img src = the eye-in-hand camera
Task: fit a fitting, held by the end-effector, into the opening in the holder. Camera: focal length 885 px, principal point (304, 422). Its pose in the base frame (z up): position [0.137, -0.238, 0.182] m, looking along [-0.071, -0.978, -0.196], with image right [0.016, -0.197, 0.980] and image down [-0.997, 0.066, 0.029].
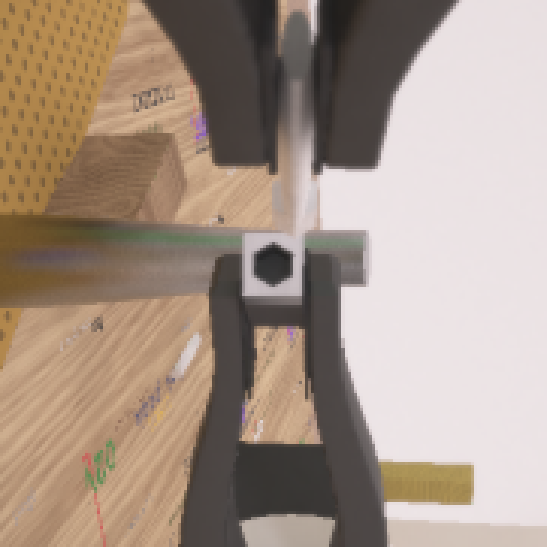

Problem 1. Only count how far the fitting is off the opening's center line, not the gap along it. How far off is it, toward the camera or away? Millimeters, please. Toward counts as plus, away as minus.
+1.7 mm

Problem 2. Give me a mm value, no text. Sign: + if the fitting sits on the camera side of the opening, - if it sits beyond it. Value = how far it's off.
1.7

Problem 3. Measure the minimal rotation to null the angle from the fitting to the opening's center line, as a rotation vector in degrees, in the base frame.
[-1, 0, 0]

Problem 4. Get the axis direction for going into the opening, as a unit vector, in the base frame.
[-0.21, -0.96, -0.18]

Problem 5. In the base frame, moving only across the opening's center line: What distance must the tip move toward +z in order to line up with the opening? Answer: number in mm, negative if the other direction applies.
-4.5

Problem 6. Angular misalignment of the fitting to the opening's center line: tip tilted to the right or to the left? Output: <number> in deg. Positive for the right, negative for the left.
-1.4

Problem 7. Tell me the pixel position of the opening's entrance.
(273, 264)

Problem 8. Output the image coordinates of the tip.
(294, 215)

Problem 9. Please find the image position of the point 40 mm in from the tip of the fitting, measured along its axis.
(296, 80)

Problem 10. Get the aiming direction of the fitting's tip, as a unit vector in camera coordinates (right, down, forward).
[-0.02, 0.14, 0.99]

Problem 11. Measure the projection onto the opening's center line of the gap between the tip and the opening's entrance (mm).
27.6 mm

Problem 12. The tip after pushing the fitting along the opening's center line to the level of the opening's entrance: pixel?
(297, 270)

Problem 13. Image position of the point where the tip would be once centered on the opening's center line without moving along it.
(265, 207)

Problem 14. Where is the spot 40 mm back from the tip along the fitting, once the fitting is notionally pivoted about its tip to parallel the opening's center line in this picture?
(288, 80)
